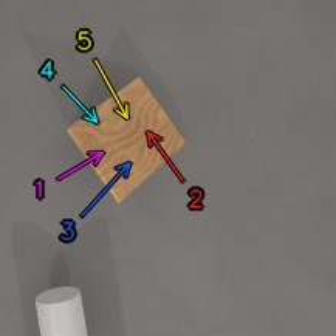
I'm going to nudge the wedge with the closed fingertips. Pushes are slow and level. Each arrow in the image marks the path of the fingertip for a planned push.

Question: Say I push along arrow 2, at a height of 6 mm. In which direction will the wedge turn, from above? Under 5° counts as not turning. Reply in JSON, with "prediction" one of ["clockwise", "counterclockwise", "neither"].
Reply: {"prediction": "counterclockwise"}
